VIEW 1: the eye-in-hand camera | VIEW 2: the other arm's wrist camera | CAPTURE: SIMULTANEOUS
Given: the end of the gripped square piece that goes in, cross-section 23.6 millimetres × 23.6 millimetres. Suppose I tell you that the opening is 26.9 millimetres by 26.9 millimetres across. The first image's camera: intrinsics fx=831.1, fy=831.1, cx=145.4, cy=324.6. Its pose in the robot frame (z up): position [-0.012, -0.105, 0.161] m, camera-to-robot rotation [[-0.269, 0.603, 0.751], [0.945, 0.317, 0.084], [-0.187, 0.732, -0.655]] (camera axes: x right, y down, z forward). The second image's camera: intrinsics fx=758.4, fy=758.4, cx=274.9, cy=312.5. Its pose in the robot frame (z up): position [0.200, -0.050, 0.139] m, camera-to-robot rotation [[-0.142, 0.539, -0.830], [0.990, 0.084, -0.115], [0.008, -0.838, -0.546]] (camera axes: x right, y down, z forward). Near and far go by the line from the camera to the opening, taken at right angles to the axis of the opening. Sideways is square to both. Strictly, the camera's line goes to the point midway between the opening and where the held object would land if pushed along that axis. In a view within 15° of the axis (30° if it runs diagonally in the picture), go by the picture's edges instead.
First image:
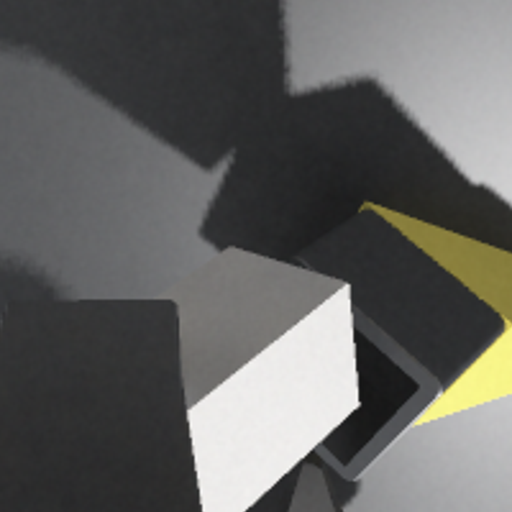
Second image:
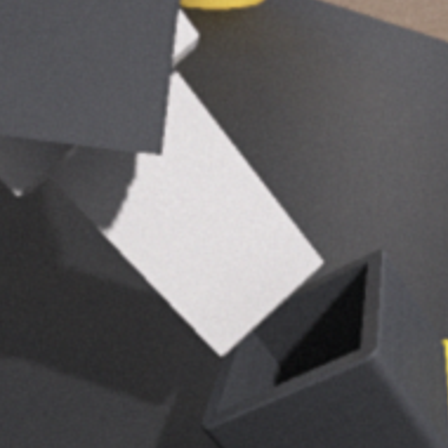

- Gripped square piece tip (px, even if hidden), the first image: (297,321)
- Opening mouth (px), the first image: (322,375)
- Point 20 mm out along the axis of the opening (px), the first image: (253,432)
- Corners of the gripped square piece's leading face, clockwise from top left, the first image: (238,249), (347,283), (357,395), (256,353)
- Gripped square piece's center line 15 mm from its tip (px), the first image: (236,370)
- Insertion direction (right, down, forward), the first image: [0.68, -0.43, 0.59]
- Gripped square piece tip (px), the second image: (251,291)
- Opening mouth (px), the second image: (295,333)
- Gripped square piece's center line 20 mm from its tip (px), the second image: (182,212)
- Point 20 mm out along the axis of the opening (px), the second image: (228,241)
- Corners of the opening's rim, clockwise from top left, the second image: (245,321), (368,261), (360,349), (216,412)
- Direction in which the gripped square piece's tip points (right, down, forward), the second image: [0.57, 0.66, 0.50]
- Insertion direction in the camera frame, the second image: [0.55, 0.74, 0.39]
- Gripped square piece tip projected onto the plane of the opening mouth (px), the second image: (269,315)
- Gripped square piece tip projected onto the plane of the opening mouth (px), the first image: (317,306)
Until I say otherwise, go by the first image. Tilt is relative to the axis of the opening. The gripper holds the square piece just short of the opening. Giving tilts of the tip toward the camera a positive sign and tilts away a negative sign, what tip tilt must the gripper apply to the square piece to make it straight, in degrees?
-8°
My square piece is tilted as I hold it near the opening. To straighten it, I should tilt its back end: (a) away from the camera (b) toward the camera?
b
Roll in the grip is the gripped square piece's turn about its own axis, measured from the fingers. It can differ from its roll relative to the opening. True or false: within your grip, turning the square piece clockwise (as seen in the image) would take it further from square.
False
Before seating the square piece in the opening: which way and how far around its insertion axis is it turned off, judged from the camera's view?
counterclockwise 32°
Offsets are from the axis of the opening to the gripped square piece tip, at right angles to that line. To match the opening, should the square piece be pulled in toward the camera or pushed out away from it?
Pushed out
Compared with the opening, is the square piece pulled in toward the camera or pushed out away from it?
Pulled in
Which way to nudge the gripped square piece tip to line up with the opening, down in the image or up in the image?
Down
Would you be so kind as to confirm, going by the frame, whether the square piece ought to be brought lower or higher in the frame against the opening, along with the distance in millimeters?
Lower, 9.6 mm
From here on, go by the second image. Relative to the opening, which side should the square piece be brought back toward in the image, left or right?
Right
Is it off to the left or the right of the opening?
left
